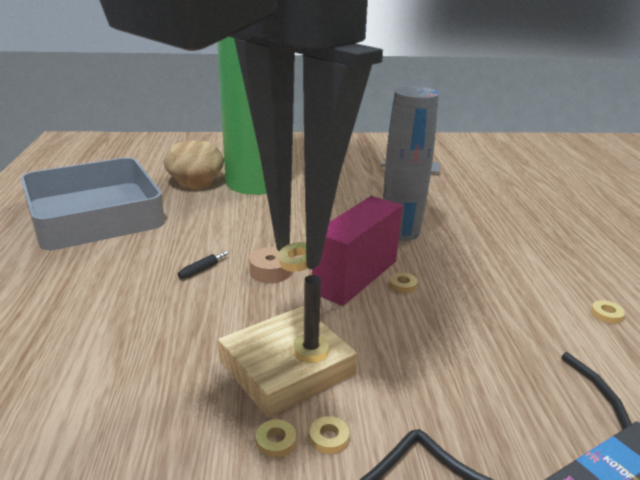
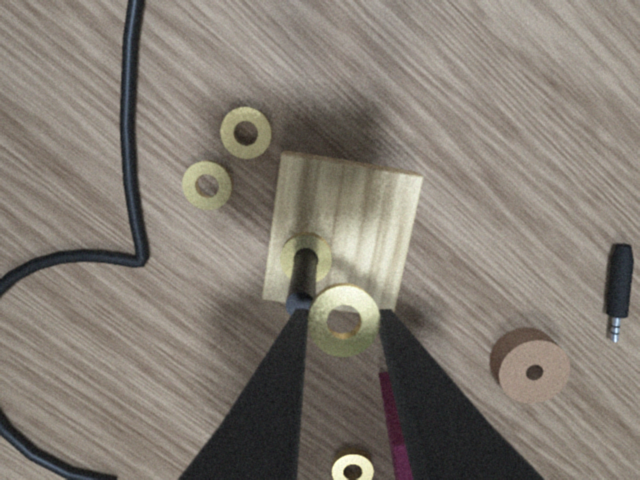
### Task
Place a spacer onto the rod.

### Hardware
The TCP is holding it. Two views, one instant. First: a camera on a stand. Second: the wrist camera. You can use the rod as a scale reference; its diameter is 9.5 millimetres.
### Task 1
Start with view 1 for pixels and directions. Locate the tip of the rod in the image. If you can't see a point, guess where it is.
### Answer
(312, 279)
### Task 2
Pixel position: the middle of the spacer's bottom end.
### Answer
(298, 260)
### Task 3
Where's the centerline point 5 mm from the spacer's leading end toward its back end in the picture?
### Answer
(296, 253)
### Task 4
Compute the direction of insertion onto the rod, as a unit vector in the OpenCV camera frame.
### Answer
[-0.03, 0.87, 0.49]
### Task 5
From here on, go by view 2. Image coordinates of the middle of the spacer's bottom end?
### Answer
(342, 316)
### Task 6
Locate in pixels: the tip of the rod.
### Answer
(300, 305)
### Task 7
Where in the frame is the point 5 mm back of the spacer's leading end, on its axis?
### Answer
(344, 321)
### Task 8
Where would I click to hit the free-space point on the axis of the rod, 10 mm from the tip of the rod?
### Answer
(298, 319)
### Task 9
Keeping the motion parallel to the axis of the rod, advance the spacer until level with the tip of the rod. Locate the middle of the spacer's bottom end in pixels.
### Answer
(341, 309)
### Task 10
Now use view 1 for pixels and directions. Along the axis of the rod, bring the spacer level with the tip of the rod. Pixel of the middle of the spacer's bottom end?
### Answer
(298, 269)
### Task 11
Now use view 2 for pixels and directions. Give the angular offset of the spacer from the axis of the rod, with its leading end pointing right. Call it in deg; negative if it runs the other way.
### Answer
-3
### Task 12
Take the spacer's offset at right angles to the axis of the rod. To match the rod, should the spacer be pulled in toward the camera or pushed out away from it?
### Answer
Pulled in
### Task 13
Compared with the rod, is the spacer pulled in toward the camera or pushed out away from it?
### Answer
Pushed out
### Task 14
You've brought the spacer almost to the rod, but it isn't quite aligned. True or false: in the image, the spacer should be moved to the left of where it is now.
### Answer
True
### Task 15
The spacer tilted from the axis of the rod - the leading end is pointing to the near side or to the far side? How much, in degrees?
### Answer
10° to the far side
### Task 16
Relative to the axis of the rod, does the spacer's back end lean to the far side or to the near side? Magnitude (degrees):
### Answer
10° to the near side
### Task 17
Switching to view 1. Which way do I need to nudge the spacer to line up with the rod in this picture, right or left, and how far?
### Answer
Right, 8 mm
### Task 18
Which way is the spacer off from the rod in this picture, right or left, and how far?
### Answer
Left, 8 mm
